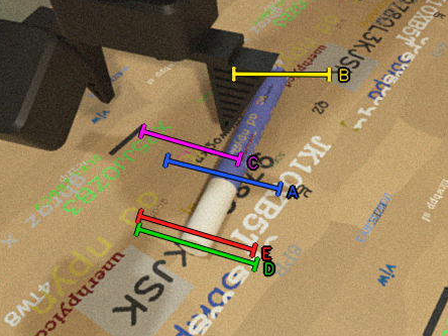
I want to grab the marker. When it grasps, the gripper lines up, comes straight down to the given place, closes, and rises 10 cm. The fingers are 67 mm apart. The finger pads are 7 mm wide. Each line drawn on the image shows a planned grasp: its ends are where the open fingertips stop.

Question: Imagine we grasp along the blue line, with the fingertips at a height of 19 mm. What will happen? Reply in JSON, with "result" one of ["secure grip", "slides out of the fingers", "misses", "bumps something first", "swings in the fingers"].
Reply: {"result": "misses"}
